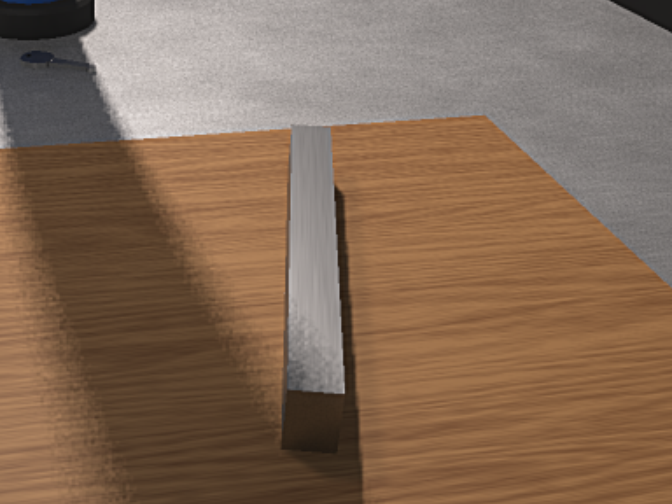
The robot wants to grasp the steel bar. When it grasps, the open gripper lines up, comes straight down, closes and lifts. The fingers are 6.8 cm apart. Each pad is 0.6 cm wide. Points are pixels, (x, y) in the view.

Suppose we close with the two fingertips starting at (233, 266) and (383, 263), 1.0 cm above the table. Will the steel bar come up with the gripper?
No
